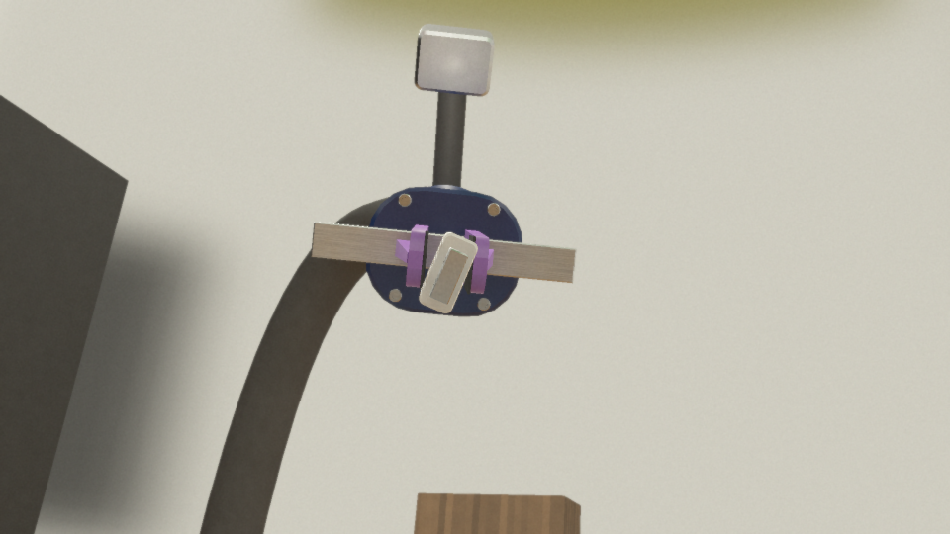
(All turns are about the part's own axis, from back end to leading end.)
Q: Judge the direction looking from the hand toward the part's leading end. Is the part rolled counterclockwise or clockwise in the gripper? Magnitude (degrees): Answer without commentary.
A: counterclockwise, 18°
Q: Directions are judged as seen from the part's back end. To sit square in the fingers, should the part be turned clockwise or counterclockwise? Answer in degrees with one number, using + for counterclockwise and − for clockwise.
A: -18
